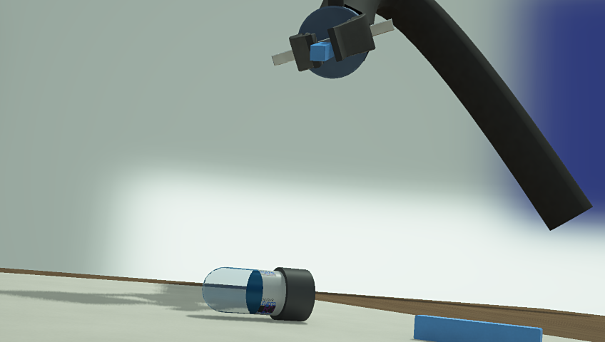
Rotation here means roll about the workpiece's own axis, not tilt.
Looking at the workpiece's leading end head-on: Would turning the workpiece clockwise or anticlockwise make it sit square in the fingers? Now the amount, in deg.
19° anticlockwise
